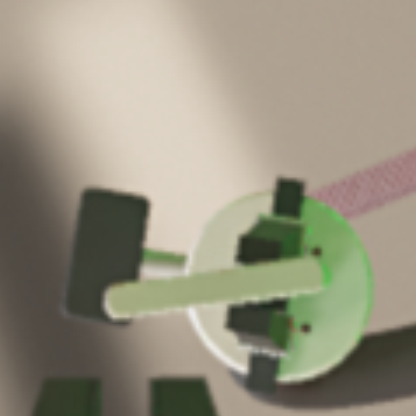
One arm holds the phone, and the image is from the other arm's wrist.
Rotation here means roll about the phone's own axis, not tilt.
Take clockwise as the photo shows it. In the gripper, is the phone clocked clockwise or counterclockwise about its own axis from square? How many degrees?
counterclockwise, 18.5°
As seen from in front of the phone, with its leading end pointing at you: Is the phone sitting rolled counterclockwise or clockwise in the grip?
counterclockwise
